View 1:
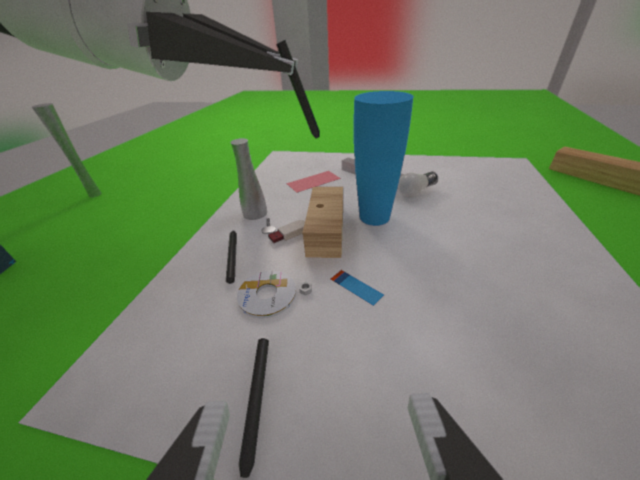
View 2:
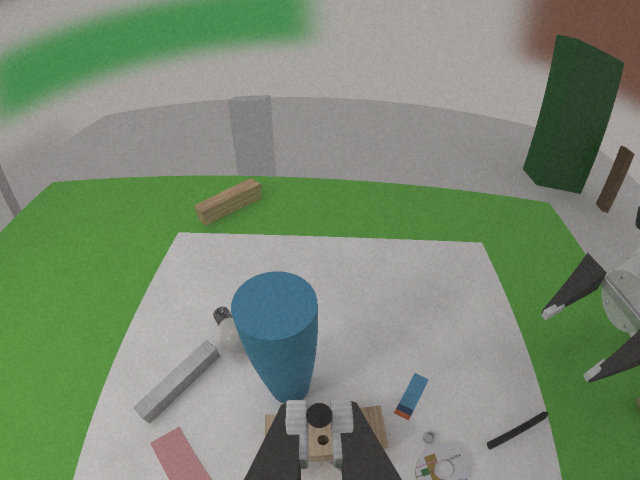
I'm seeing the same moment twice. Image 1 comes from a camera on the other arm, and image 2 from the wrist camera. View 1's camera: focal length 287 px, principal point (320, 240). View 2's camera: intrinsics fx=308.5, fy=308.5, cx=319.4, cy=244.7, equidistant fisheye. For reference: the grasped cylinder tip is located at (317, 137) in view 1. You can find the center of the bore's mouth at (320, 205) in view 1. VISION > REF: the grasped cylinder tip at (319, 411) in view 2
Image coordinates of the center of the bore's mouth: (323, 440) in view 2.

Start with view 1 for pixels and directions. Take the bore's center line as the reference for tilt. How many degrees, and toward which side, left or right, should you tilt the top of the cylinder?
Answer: 18 degrees, right

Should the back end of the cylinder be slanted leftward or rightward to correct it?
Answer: It should be slanted rightward.

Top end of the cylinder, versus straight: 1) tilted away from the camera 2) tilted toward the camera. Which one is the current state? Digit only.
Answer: 1

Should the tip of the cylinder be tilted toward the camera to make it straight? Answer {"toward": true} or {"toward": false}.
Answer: {"toward": false}

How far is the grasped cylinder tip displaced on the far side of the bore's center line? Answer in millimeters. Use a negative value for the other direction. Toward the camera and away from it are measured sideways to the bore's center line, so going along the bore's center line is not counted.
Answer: 3

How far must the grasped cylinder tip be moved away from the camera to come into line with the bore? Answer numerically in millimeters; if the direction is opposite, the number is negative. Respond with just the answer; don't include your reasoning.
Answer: -3
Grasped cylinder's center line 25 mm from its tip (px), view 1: (306, 108)
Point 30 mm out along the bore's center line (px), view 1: (318, 177)
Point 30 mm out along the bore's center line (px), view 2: (323, 429)
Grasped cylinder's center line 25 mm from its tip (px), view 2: (319, 412)
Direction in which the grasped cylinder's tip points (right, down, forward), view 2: [0.00, 0.50, 0.87]
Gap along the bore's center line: 65 mm
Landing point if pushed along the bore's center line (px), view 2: (319, 438)
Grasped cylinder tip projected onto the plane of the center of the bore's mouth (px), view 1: (321, 204)

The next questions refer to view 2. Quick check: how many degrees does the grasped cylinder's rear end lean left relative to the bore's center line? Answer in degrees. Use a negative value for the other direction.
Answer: 0
